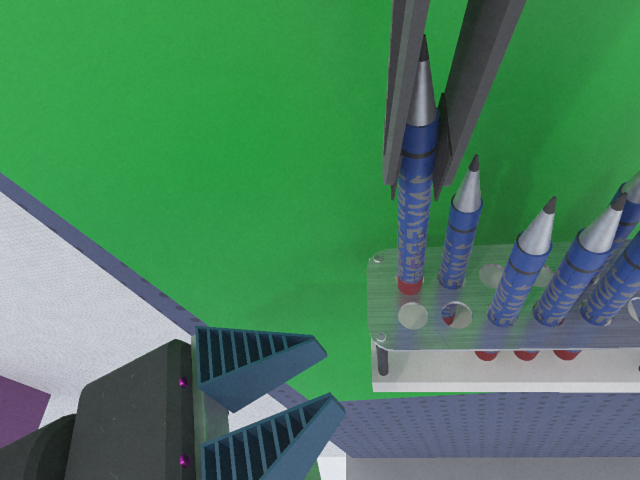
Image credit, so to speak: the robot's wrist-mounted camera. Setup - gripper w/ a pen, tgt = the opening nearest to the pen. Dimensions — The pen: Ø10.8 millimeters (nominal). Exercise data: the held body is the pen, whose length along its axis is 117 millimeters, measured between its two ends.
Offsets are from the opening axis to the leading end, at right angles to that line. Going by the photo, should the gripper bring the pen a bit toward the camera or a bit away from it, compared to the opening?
A bit away from the camera, 4.5 mm.
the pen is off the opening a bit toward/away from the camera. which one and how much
toward, 4.5 mm
